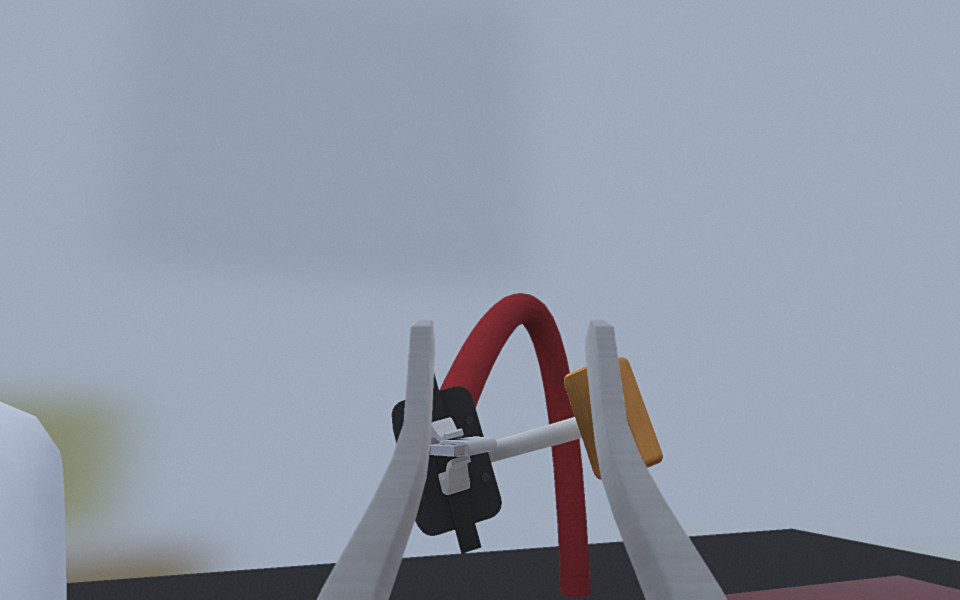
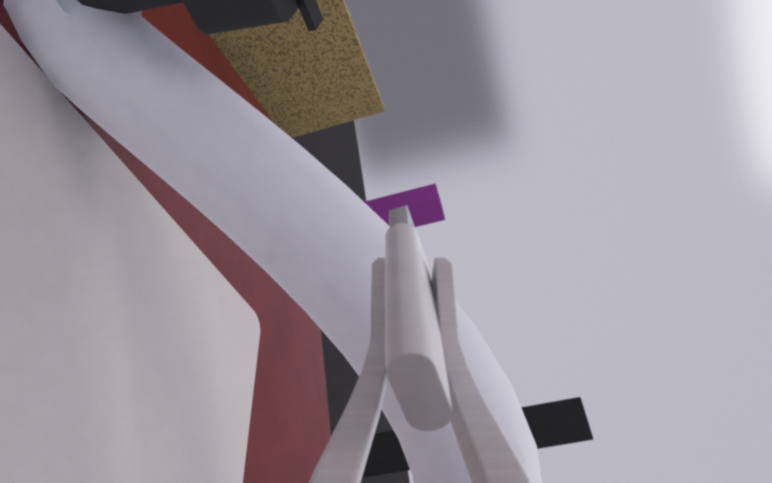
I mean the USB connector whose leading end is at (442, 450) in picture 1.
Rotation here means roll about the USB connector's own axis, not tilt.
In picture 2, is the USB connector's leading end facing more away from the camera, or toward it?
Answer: away
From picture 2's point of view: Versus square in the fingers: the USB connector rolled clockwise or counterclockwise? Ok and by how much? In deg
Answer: counterclockwise, 19°
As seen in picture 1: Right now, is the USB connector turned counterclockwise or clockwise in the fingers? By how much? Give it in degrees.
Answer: clockwise, 19°
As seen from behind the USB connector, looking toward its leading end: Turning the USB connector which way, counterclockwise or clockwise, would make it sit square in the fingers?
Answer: clockwise
